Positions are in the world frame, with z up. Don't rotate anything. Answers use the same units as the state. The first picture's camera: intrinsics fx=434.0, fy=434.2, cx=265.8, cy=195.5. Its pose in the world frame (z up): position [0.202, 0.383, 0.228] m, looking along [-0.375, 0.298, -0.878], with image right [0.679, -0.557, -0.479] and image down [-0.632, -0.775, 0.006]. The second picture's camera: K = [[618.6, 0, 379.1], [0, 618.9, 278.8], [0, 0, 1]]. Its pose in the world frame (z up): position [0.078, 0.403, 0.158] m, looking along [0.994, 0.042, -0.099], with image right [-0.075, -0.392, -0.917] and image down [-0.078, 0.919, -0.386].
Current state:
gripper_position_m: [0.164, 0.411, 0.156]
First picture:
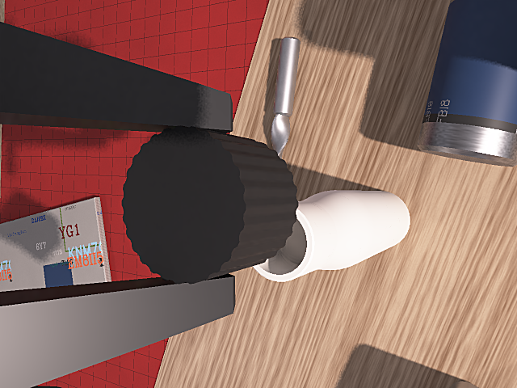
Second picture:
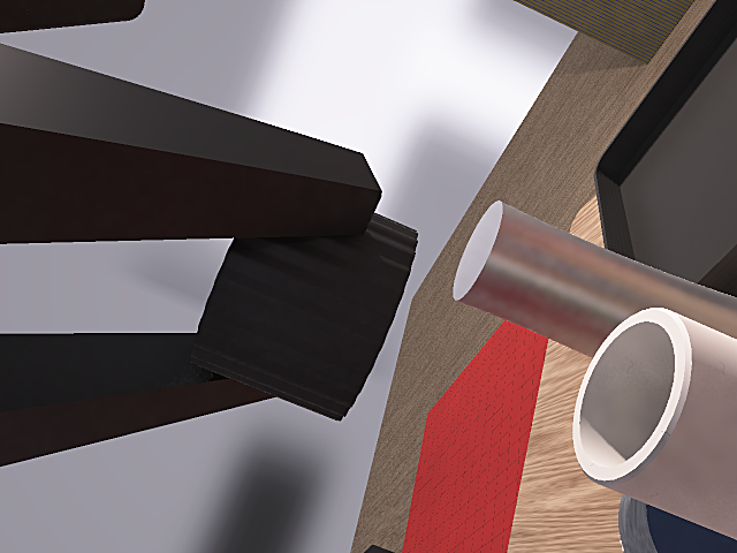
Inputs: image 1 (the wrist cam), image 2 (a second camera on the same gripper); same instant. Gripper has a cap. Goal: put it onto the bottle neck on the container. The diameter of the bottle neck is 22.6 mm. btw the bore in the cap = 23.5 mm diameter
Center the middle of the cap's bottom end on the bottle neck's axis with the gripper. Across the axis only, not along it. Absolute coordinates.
[0.152, 0.406, 0.156]

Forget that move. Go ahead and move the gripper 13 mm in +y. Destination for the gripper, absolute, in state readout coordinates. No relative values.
[0.164, 0.424, 0.156]
